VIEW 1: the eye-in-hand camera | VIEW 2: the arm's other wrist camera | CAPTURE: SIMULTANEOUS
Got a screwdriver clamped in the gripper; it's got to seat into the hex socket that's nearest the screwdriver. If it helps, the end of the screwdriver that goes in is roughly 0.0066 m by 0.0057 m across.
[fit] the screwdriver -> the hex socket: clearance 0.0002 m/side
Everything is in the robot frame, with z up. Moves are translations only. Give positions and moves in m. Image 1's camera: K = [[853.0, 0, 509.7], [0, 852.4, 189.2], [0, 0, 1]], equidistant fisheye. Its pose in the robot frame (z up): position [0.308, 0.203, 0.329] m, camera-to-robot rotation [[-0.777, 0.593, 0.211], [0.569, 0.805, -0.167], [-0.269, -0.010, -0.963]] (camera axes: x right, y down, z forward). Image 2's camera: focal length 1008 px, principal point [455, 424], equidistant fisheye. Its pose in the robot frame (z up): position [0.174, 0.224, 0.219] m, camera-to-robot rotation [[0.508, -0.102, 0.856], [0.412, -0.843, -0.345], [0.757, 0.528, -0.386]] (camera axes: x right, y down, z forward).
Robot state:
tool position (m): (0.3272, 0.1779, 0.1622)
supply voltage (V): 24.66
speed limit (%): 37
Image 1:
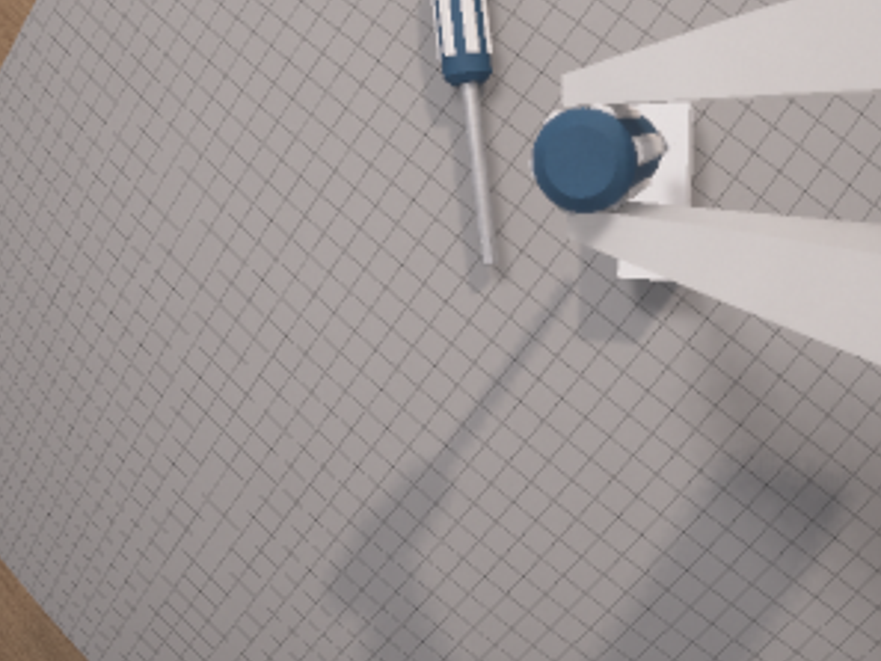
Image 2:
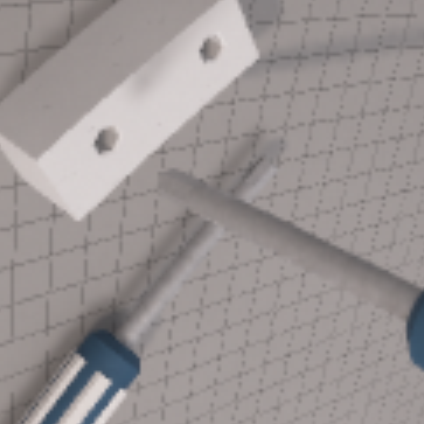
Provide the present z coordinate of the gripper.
0.1622

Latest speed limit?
37%

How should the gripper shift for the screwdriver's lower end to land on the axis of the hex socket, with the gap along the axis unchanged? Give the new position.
(0.3289, 0.1778, 0.1622)
